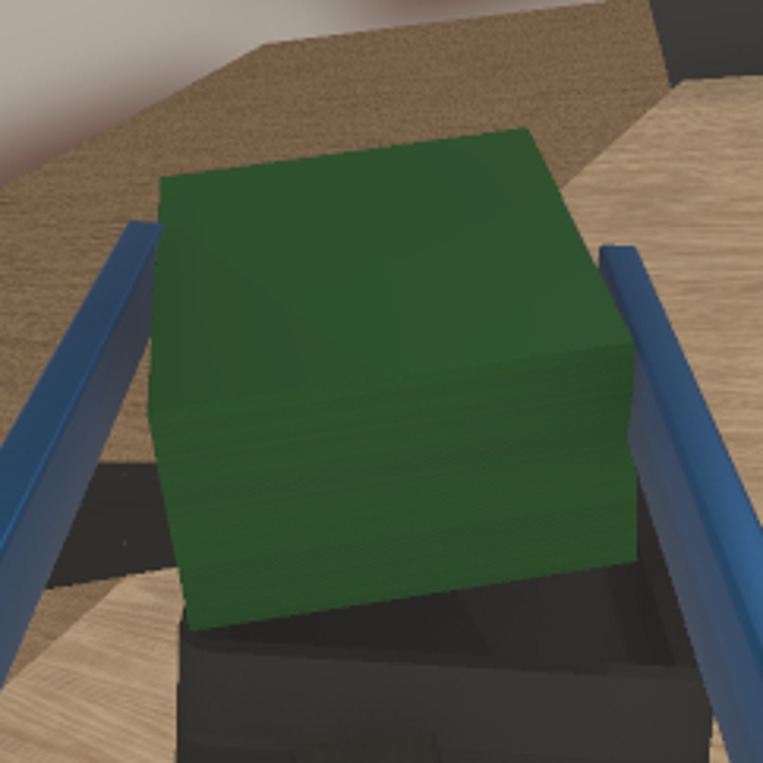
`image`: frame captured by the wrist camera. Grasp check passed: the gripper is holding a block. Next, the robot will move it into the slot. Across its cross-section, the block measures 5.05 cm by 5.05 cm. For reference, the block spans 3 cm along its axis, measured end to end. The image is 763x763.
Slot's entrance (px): (441, 522)
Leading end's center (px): (387, 447)
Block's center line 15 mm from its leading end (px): (377, 351)
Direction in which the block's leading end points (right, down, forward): [0.09, 0.91, 0.41]
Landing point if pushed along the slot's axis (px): (384, 515)
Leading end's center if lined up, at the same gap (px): (445, 453)
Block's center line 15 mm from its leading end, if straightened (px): (393, 337)

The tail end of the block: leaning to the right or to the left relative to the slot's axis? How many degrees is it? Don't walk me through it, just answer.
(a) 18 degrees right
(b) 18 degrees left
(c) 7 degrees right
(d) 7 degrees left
d

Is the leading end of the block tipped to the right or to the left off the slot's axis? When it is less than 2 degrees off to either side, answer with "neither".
Right

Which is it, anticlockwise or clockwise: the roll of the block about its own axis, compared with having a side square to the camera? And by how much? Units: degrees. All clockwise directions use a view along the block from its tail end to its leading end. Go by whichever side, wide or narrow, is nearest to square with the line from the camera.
3 degrees anticlockwise

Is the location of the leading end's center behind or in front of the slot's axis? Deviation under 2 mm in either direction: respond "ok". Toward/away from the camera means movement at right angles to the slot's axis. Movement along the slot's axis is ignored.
ok

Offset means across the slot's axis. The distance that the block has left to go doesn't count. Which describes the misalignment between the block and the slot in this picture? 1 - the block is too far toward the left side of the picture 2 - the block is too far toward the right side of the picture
1

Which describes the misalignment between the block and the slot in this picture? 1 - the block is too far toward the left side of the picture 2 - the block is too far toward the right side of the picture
1

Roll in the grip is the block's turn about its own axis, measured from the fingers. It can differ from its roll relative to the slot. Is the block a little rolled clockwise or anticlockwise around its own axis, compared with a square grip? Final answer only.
Anticlockwise

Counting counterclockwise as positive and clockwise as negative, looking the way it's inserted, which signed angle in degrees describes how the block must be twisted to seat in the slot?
-8°

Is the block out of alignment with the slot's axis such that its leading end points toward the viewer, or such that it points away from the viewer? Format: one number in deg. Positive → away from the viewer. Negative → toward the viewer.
+14

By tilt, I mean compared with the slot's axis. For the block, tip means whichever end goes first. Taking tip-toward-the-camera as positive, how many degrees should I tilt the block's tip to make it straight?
14 degrees
